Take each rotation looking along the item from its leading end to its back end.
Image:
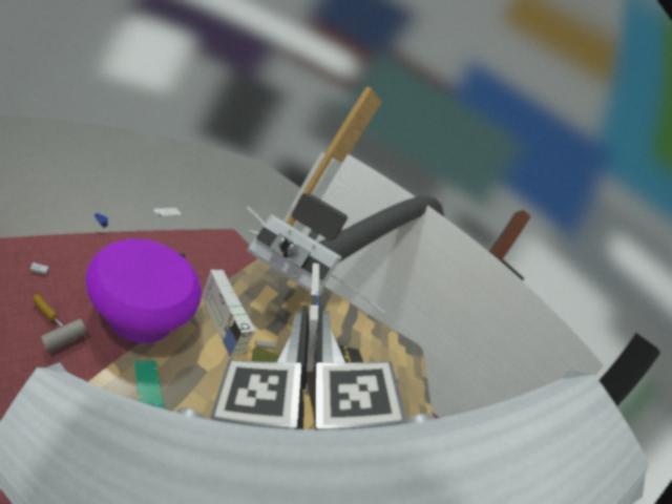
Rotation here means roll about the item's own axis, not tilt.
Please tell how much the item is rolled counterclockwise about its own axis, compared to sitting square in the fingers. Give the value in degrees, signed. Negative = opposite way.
5
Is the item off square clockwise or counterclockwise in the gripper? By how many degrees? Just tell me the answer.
counterclockwise, 5 deg
